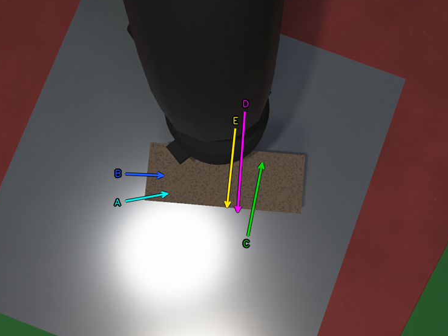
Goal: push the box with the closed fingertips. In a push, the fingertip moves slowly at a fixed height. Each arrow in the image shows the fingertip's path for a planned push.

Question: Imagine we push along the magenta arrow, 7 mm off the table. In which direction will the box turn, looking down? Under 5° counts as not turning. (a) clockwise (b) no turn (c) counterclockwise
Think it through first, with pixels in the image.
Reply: The push goes from (244, 112) to (237, 211).
In the image, it goes mostly down.
The center of mass is at (225, 179).
The push's line passes right of the center of mass.
Pushing down, right of the center of mass, turns it clockwise.
Answer: a
